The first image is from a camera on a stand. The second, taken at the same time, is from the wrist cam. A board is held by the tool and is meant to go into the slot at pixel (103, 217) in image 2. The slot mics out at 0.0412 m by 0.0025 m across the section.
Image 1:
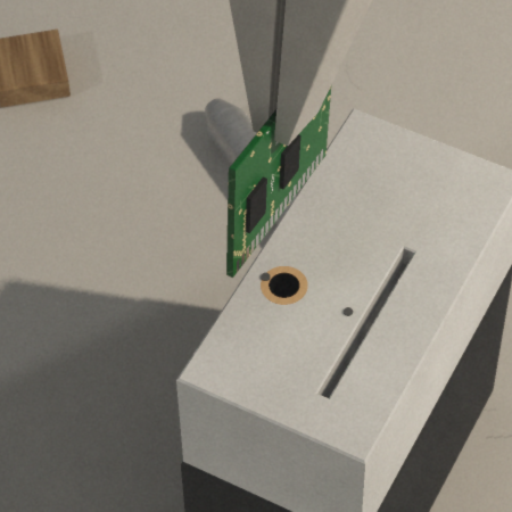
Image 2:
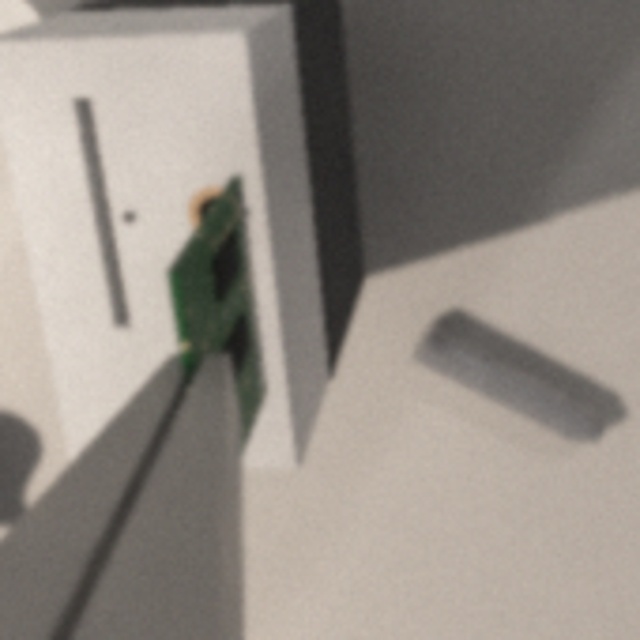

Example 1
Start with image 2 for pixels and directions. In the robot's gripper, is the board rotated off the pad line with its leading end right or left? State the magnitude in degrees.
0°
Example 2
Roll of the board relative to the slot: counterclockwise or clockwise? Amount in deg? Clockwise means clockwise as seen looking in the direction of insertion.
clockwise, 2°
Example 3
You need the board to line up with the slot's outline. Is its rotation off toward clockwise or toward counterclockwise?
It's off toward clockwise.
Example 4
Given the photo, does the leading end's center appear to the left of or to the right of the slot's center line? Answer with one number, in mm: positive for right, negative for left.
+26.6
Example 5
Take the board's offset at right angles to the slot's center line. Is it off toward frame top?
No
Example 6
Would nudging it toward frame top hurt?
No
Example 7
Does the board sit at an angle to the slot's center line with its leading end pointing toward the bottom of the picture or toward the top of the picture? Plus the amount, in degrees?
up, 5°
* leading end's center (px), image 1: (277, 214)
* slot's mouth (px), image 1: (367, 320)
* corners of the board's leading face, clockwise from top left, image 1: (319, 153), (325, 156), (233, 278), (226, 275)
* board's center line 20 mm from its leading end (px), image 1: (280, 148)
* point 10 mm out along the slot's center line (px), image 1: (369, 292)
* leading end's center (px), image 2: (250, 288)
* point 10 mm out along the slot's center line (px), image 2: (78, 238)
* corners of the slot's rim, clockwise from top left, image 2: (74, 99), (89, 98), (130, 326), (116, 327)
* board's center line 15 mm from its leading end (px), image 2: (227, 337)
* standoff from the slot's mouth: 9.0 mm
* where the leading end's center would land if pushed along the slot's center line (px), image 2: (263, 267)
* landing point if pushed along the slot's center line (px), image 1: (277, 239)
